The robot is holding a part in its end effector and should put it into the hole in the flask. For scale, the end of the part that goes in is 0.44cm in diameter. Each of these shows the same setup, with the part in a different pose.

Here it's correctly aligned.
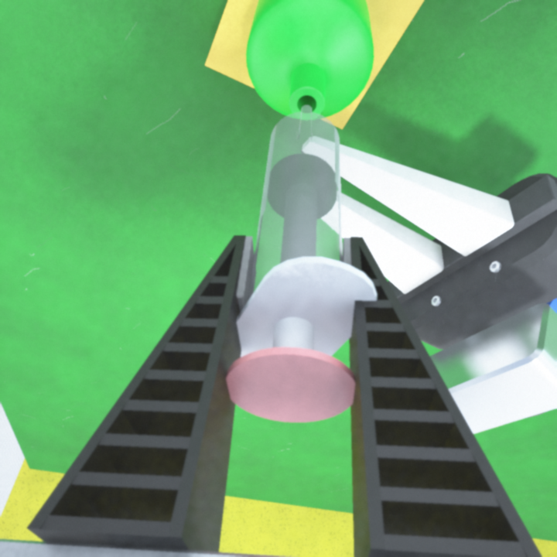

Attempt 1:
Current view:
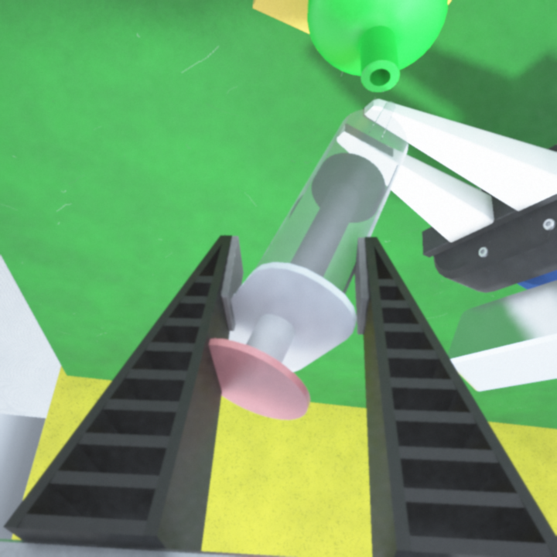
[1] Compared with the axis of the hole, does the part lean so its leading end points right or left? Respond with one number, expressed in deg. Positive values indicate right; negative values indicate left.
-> +17.5
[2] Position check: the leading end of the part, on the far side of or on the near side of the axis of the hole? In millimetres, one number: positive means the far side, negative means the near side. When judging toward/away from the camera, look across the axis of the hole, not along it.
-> +4.6
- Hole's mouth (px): x=380, y=77

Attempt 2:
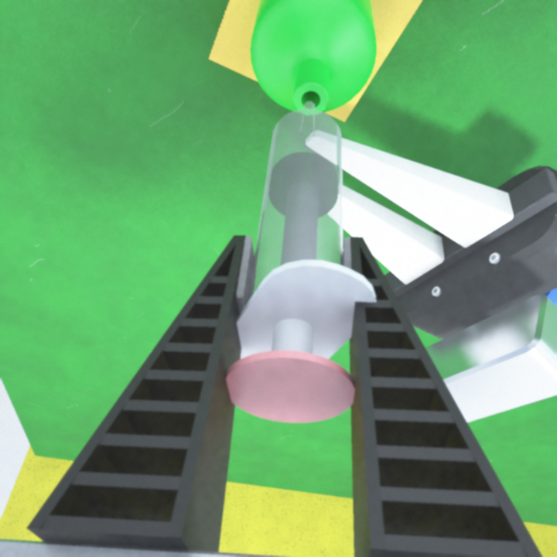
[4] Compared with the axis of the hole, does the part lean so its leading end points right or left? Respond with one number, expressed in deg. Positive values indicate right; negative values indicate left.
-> +0.7
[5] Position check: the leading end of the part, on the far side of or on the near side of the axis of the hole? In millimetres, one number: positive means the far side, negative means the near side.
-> -2.2
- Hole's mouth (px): x=310, y=99

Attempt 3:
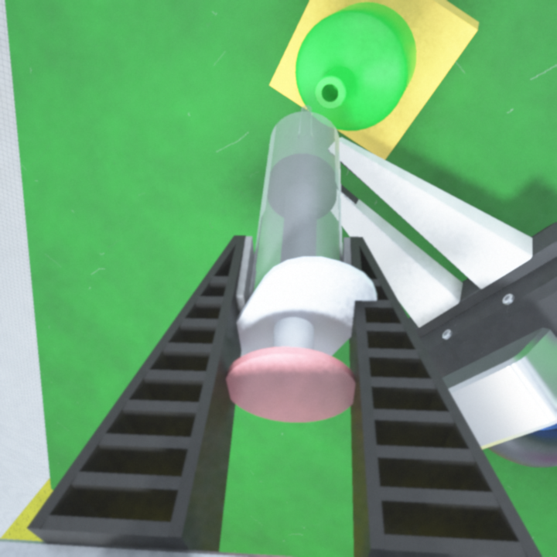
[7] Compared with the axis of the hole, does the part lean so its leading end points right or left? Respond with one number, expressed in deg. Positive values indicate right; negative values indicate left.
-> -15.0
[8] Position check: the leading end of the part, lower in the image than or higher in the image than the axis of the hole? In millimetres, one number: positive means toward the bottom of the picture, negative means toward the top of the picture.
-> -1.1
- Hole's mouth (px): x=329, y=93
